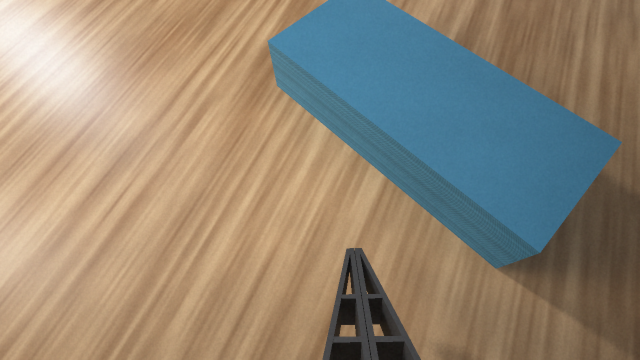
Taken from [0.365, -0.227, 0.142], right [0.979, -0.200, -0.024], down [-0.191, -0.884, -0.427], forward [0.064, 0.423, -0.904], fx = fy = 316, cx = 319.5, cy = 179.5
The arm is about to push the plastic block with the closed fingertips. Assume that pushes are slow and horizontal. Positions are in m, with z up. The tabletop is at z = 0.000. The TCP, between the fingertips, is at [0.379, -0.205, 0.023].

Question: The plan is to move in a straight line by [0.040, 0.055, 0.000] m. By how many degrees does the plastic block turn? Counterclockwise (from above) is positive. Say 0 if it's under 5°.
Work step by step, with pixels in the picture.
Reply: The push goes from [353, 256] to [409, 118].
In the picture, it goes mostly up.
The center of mass is at [417, 108]. Projected to the push's height, it's at [421, 98].
The push's line passes through the center of mass.
Pushing up, through the center of mass, slides it with almost no turn.
Answer: 0

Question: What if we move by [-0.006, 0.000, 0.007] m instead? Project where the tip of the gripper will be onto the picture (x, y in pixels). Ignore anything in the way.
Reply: [340, 255]

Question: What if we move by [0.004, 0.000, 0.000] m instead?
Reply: [364, 255]
